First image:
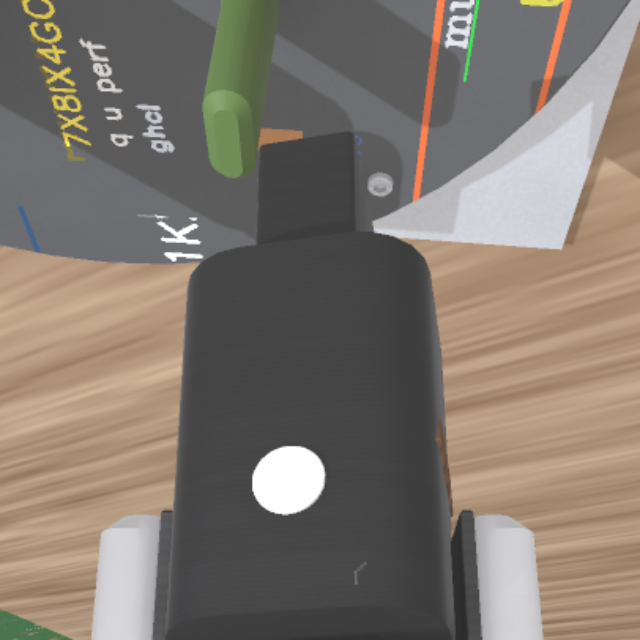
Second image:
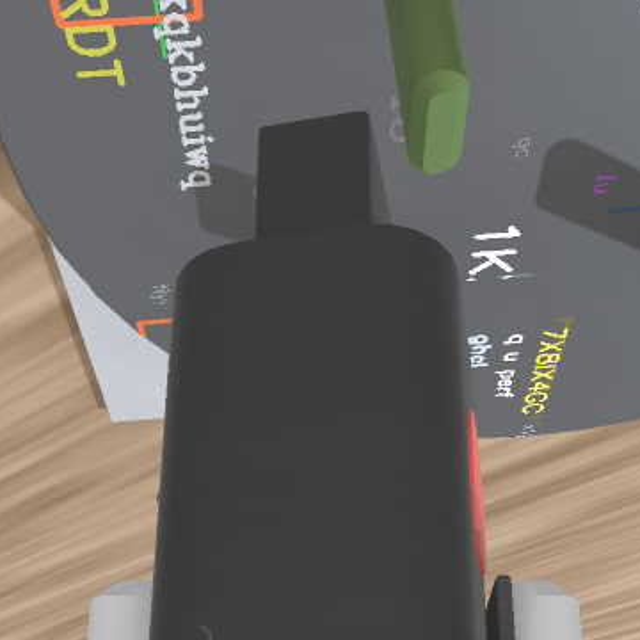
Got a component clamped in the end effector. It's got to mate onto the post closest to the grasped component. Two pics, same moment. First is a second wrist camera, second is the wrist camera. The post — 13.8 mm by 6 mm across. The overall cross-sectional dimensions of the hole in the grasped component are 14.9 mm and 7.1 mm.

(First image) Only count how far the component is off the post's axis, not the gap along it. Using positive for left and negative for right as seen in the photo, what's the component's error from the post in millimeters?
-12.2 mm

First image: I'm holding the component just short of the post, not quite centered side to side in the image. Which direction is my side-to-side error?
Rightward.

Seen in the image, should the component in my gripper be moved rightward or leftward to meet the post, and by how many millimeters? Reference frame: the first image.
Leftward, 12.2 mm

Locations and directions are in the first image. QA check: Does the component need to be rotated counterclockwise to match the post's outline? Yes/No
No

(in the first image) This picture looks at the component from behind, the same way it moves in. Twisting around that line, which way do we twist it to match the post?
Clockwise.

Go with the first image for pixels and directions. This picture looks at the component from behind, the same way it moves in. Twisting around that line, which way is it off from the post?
Counterclockwise.

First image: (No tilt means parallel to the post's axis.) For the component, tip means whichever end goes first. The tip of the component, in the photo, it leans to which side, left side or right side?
left

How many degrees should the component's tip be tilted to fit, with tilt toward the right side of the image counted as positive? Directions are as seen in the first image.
5.3°

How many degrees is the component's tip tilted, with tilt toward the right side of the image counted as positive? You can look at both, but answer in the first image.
-5.3°

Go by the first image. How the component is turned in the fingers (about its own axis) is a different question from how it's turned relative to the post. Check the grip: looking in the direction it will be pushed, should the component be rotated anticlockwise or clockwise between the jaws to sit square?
It should be rotated clockwise between the jaws.

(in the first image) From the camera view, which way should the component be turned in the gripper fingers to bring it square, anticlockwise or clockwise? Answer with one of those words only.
clockwise
